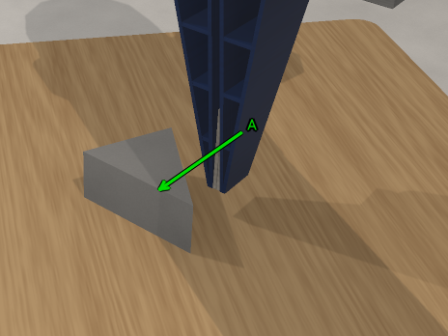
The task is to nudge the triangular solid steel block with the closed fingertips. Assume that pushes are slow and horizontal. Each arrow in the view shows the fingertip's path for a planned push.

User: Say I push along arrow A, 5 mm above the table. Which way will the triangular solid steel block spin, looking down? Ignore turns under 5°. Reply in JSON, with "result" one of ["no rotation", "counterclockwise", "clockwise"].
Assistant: {"result": "counterclockwise"}
